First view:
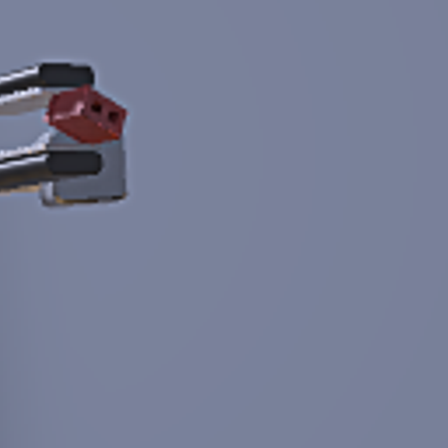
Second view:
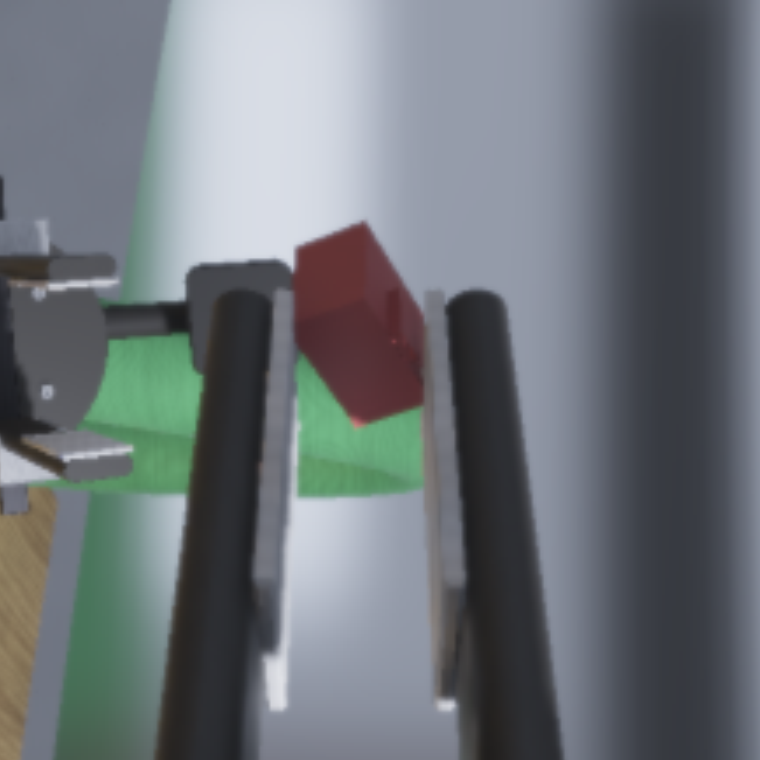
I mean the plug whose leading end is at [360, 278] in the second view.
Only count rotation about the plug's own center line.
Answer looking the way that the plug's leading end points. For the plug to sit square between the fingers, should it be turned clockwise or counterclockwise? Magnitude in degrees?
26.0° clockwise
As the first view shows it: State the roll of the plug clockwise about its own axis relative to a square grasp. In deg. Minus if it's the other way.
26.0
